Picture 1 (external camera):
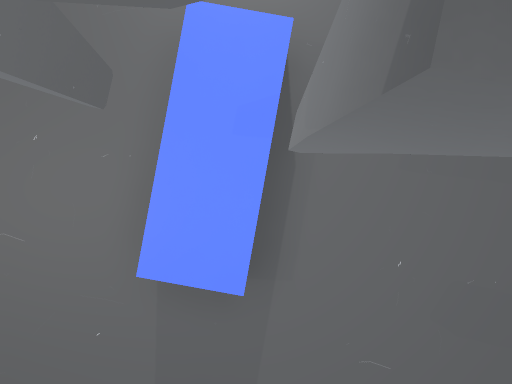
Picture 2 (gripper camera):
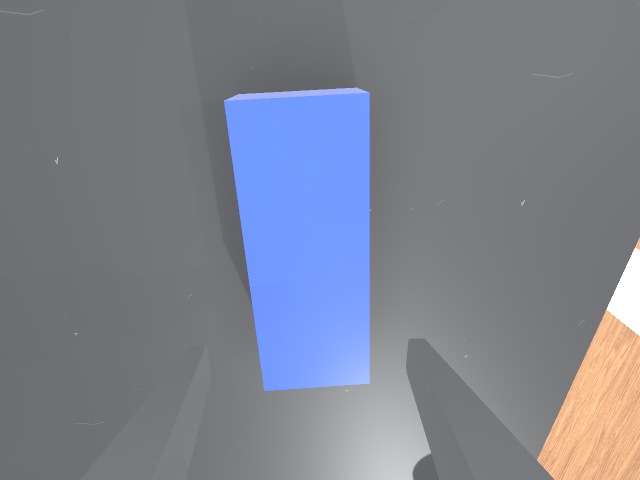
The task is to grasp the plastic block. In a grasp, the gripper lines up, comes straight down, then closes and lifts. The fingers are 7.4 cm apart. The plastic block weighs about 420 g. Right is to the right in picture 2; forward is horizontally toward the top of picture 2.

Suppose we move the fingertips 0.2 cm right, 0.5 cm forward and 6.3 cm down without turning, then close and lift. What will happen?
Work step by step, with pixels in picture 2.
Open fingertips: (239, 267) and (382, 263)
Their height above the table: 4.6 cm
Way in: clear.
Between the pads: nothing. They close 0.2 cm short of it.
Answer: The fingers miss it, and close on air.

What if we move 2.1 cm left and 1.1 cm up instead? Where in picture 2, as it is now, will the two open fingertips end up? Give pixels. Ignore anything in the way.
(138, 384) and (354, 376)

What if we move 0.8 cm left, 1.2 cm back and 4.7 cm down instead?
(216, 314) and (366, 309)

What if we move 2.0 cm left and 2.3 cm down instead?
(173, 324) and (347, 318)

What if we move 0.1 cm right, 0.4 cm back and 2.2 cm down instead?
(223, 333) and (396, 327)

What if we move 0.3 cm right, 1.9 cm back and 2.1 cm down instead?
(232, 361) and (399, 354)

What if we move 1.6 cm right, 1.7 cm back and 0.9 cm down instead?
(256, 378) and (435, 371)

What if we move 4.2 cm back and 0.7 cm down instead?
(223, 427) and (394, 420)
